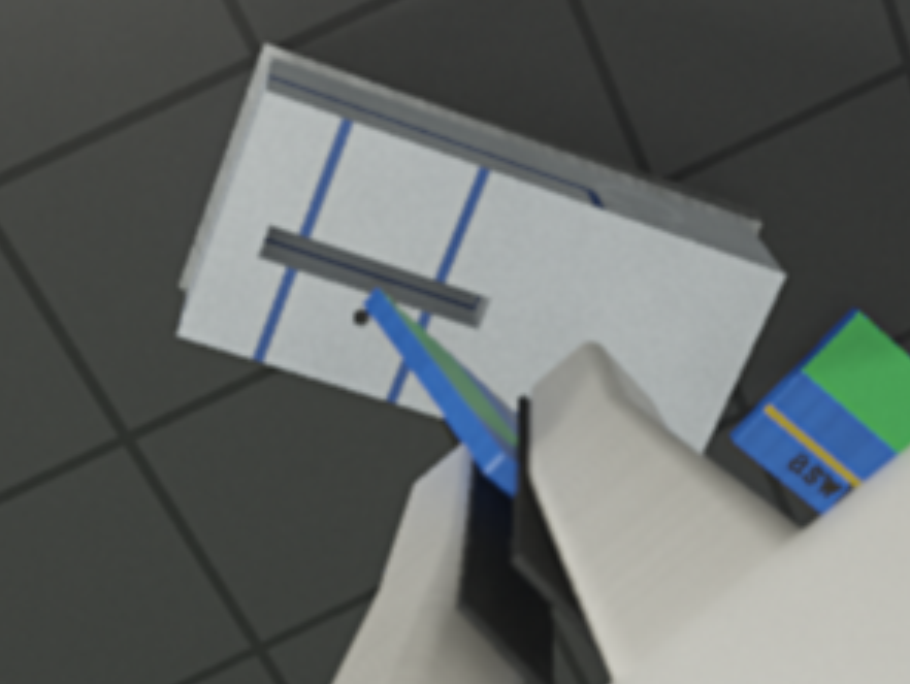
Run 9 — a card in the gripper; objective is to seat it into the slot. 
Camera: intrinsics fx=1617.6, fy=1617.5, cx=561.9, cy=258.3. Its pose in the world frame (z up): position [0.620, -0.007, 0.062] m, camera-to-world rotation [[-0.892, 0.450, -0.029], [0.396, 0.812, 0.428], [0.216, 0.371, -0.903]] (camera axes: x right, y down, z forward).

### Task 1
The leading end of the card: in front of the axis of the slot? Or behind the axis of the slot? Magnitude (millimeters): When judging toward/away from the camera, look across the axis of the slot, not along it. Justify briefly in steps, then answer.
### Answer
Leading end at (448,365), slot at (376,278)
Gap along the axis ≈ 23.5 mm
Pushed straight in, it lands at (434,279)
Its miss has a component of 8.2 px away from the viewer
Scale that way ≈ 8.42 px/mm
Offset = 8.2 / 8.42 = 1.0 mm
Answer: 1.0 mm behind

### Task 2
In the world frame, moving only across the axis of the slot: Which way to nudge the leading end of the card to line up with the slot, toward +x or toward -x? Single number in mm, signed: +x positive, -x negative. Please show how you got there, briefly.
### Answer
Move to the right ≈ -6.4 mm, along [-0.94, 0.34, 0.08]
Move away from the viewer ≈ -1.0 mm, along [0.34, 0.94, 0.04]
x: -6.4 × -0.94 + -1.0 × 0.34 = 5.7 mm
Answer: 5.7

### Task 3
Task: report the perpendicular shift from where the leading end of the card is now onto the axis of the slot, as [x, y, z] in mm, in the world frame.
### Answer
[5.6, -3.1, -0.6]

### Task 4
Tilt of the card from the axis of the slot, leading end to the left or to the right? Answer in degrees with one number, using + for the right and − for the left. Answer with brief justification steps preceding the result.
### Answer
Leading end at (448,365)
10 mm back along its center line: (485,413)
If it were straight, that would be at (455,409)
The difference has a component of 29.4 px to the right
At about 10.86 px/mm, that's 29.4 / 10.86 = 2.7 mm
Its tail end leans asin(2.7 / 10) = 16° that way, so its leading end points to the left
Answer: -16

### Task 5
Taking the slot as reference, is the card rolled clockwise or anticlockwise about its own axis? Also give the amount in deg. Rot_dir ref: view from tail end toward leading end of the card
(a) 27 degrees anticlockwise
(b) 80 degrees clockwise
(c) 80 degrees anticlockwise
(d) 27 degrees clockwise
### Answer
d

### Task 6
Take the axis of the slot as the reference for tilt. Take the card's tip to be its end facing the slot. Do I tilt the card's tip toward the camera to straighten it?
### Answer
No.

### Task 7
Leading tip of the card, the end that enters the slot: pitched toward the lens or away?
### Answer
Toward the lens

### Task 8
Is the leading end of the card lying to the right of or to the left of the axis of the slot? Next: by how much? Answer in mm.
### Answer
6.4 mm right

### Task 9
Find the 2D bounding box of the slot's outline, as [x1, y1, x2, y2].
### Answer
[256, 224, 492, 330]

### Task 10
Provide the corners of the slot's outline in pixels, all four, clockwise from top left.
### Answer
(269,224), (492,298), (478,330), (256,257)

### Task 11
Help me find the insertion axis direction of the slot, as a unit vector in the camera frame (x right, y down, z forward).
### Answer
[-0.13, -0.34, 0.93]

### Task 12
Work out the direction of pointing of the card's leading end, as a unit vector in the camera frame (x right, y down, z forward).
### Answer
[-0.40, -0.39, 0.83]

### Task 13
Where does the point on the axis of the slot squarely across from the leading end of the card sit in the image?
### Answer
(382,364)

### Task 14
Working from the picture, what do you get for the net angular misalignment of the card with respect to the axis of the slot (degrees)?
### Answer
17
